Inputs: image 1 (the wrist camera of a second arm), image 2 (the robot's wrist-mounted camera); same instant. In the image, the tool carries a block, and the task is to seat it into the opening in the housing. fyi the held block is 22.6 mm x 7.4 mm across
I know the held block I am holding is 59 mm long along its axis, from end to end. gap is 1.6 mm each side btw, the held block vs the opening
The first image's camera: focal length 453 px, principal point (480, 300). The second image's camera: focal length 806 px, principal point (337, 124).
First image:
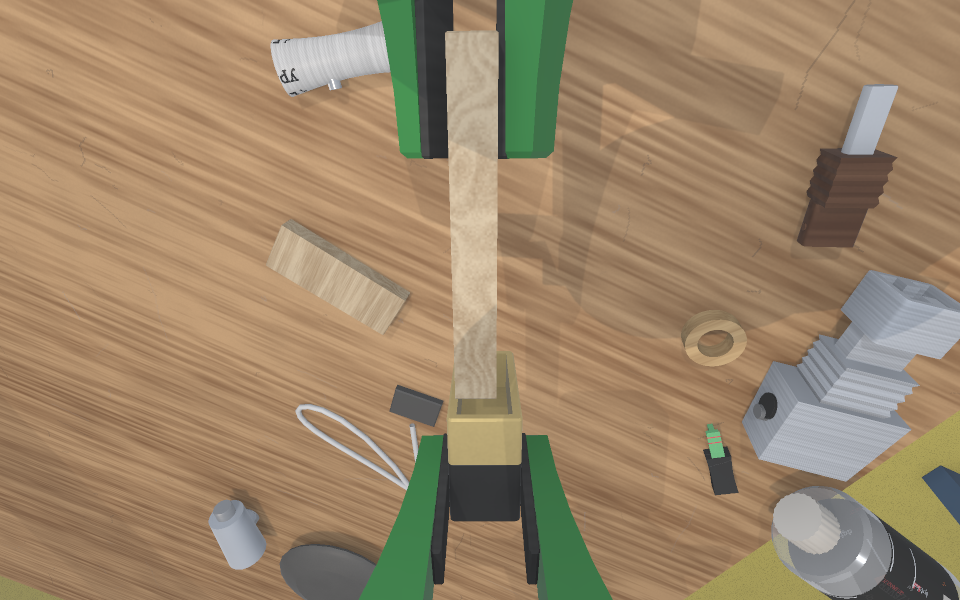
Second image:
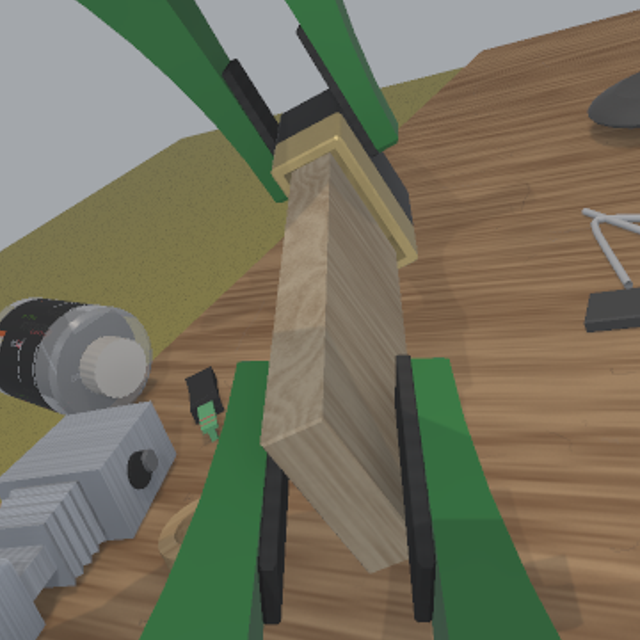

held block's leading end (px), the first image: (476, 370)
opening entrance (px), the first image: (484, 380)
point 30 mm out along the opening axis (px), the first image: (483, 241)
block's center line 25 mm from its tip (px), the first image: (475, 250)
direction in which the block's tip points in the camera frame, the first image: [0.01, 0.94, 0.33]
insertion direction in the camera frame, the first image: [0.01, 0.94, 0.33]
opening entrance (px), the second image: (346, 217)
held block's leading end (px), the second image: (345, 211)
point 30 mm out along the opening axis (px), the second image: (347, 327)
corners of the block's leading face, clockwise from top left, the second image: (292, 171), (330, 151), (395, 250), (359, 268)
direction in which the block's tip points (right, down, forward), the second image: [0.00, -0.42, 0.91]
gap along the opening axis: 4 mm
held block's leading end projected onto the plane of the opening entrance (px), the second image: (345, 199)
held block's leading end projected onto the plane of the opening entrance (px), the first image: (476, 388)

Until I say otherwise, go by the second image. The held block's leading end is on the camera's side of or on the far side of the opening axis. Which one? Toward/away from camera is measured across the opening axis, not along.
camera's side

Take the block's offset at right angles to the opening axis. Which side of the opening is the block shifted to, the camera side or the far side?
The camera side, 4 mm.

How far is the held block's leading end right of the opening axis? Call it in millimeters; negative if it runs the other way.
0

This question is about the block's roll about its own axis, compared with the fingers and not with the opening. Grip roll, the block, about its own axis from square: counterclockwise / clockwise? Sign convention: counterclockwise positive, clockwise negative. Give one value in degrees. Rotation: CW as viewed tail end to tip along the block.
29

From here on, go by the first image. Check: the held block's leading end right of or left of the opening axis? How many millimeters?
2 mm left

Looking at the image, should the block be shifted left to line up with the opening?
No

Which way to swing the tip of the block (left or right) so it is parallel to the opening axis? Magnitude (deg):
0°
